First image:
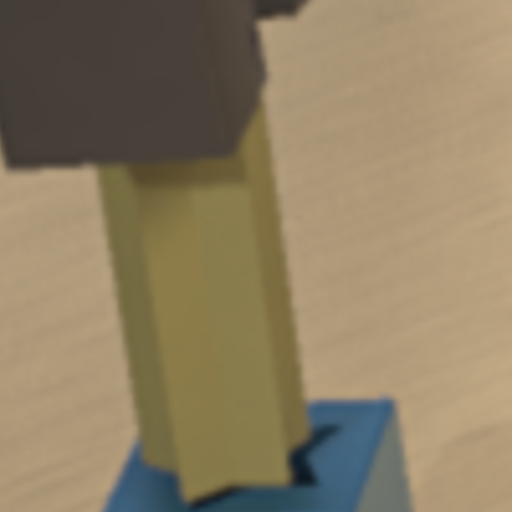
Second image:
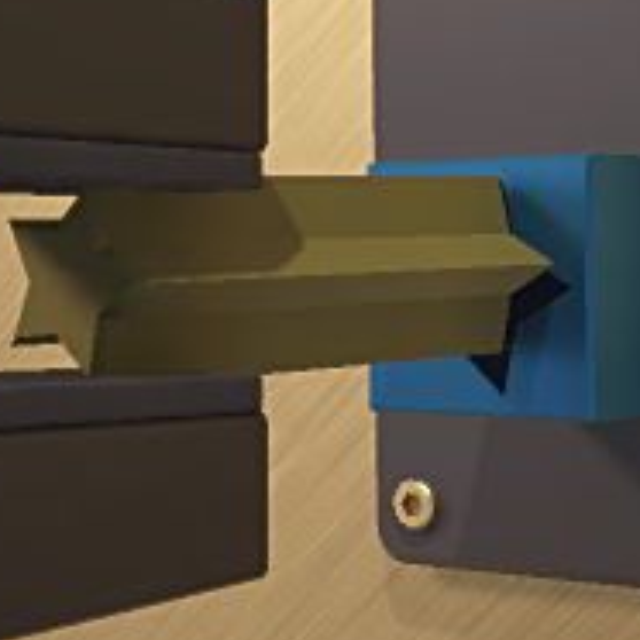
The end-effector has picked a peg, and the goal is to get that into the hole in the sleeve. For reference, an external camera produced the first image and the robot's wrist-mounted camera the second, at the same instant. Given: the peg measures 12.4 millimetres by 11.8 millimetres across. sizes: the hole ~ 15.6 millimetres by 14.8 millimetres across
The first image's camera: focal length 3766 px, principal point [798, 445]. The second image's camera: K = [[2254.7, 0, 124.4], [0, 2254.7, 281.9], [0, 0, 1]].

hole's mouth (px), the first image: [246, 458]
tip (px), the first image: [230, 466]
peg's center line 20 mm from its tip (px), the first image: [193, 218]
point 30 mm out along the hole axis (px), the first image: [180, 84]
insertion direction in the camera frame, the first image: [0.09, 0.88, 0.47]
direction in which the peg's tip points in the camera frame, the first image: [0.06, 0.89, 0.46]
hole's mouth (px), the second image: [473, 287]
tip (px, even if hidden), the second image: [479, 263]
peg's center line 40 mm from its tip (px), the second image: [78, 282]
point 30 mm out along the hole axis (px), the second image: [196, 295]
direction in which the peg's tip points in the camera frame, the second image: [0.70, -0.03, 0.72]
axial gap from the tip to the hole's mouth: 0.3 mm
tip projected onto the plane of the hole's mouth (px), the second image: [482, 263]
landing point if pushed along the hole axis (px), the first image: [231, 470]
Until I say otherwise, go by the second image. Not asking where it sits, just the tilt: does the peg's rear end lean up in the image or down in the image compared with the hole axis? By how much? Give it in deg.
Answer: down, 1°
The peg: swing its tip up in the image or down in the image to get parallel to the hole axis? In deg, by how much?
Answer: down, 1°
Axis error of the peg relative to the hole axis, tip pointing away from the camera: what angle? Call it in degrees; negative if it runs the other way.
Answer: -1
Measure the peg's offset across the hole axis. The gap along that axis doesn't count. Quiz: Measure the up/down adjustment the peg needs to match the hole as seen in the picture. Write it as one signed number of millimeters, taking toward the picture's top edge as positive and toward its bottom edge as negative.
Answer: -1.7 mm
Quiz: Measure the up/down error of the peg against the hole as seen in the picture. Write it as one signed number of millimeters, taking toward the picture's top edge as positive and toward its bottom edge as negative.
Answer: +1.7 mm
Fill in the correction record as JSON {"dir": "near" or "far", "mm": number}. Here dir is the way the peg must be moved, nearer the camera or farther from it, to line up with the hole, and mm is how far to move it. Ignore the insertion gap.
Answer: {"dir": "far", "mm": 0.8}
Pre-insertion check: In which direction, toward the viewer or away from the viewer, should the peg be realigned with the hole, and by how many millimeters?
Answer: Away from the viewer, 0.8 mm
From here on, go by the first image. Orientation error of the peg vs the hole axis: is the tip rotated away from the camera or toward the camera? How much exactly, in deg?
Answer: toward, 1°
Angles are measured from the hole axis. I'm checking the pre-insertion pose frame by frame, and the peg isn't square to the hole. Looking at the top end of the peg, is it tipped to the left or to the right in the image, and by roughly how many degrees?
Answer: To the right, about 2°
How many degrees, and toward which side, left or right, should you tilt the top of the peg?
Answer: 2 degrees, left
